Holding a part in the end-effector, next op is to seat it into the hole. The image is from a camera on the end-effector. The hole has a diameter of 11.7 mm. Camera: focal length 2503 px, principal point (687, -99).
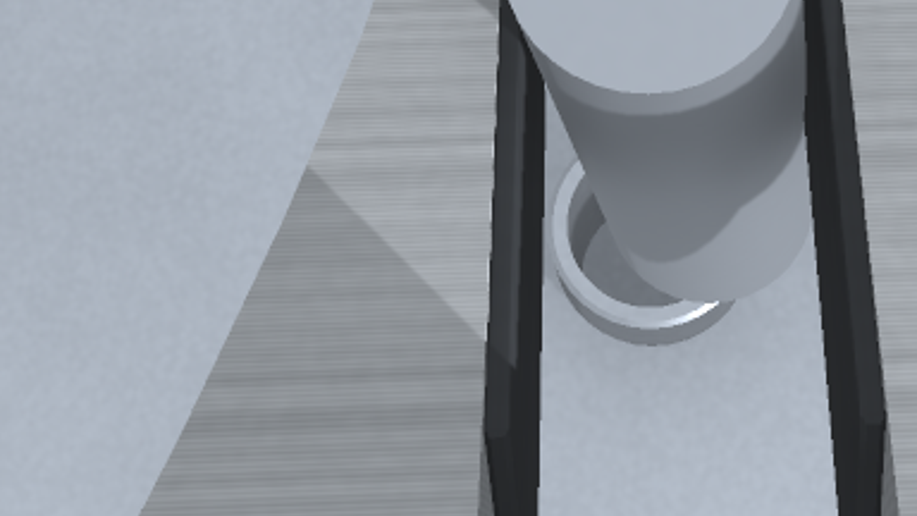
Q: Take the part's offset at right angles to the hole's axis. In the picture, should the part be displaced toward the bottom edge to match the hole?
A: No

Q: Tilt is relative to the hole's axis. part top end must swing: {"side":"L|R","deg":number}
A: {"side":"R","deg":3}

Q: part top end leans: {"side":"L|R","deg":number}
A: {"side":"L","deg":3}

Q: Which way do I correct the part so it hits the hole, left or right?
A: left

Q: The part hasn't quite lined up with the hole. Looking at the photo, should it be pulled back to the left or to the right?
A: It should be pulled back to the left.

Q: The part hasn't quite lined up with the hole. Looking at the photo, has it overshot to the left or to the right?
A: It has overshot to the right.
